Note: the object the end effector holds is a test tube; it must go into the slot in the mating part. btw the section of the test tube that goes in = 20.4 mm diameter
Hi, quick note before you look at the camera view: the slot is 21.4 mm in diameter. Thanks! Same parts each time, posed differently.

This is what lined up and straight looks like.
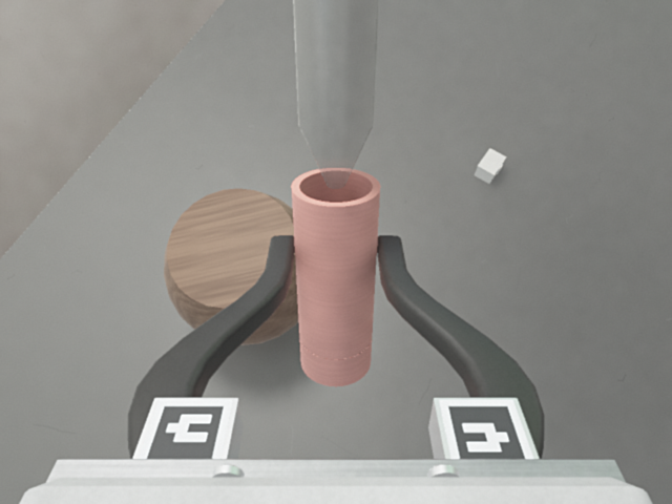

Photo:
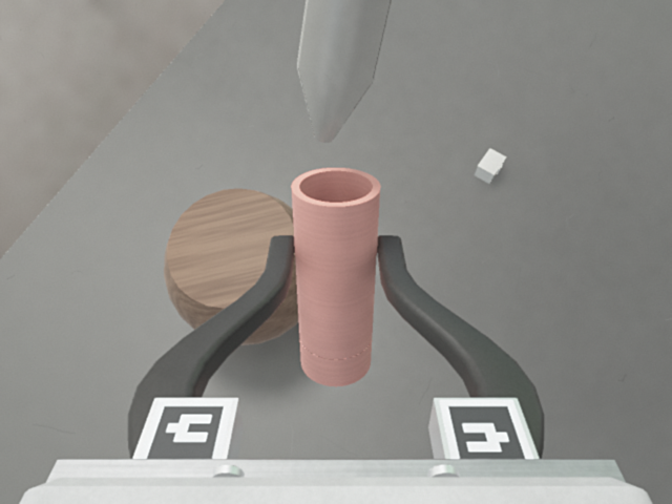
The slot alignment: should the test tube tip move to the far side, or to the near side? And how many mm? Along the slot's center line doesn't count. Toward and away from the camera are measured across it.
2.7 mm to the near side

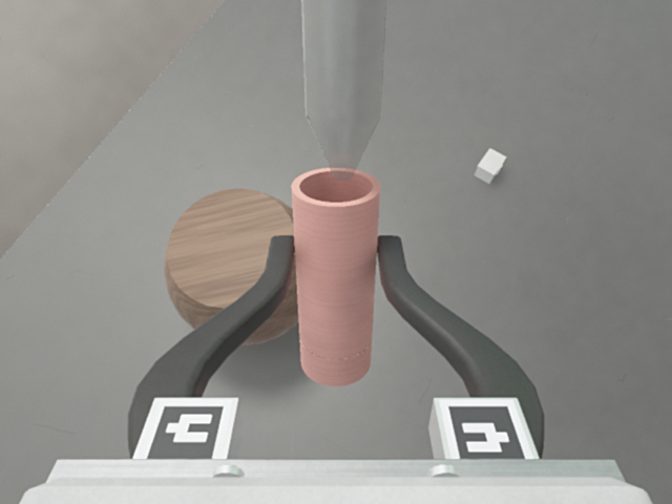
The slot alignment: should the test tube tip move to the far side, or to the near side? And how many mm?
0.2 mm to the near side

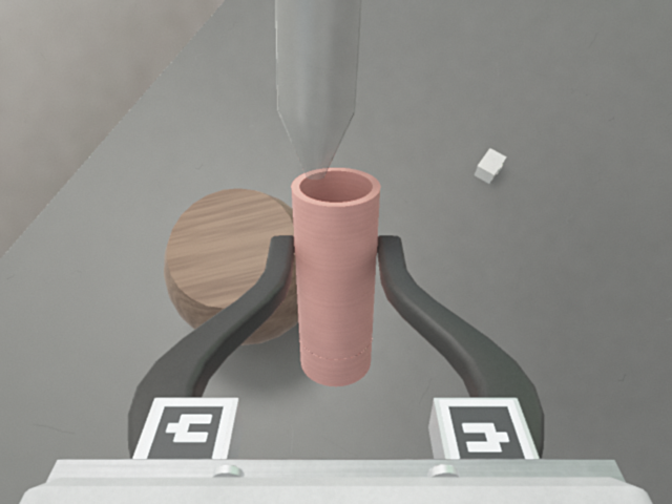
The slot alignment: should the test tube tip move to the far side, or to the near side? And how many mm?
4.0 mm to the far side
